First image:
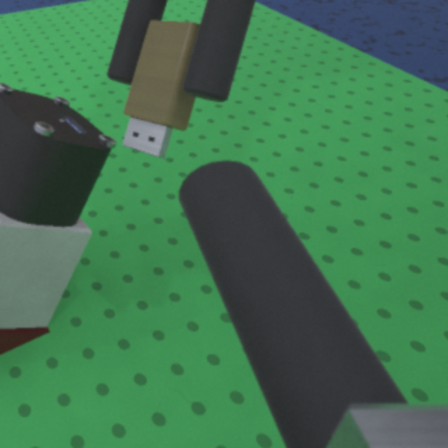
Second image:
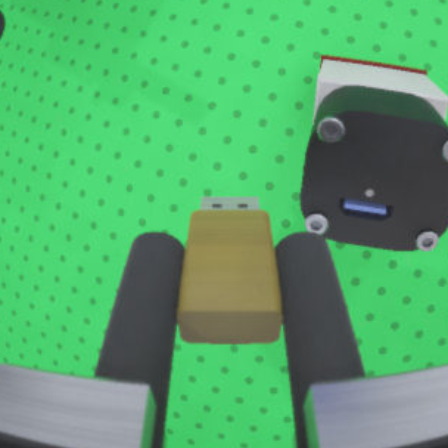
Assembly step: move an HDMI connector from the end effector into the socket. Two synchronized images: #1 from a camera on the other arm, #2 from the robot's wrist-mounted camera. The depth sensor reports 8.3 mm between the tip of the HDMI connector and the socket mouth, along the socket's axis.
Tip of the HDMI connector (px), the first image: [144, 152]
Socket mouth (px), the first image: [74, 123]
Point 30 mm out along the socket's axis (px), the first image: [109, 45]
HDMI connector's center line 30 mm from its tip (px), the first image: [173, 53]
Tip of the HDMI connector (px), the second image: [229, 203]
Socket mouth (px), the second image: [365, 210]
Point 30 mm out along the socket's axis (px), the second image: [367, 287]
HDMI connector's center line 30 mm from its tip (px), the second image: [229, 293]
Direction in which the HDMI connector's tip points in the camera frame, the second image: [0.00, -0.49, 0.87]
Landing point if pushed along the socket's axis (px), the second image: [238, 188]
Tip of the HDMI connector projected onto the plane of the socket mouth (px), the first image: [132, 177]

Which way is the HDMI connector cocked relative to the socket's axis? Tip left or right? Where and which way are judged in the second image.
Left

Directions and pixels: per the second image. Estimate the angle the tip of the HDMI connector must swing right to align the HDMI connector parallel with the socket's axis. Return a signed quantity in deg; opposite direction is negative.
17

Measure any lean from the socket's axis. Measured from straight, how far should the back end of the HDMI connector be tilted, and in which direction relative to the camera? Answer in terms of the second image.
2°, toward the camera

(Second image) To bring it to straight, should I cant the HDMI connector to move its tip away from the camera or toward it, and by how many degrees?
Tip away from the camera, 2°

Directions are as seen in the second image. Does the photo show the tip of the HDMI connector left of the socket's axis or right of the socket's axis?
Left

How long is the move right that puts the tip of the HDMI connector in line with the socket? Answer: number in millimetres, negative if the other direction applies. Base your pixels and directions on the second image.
34.0

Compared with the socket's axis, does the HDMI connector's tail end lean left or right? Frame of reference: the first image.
Left
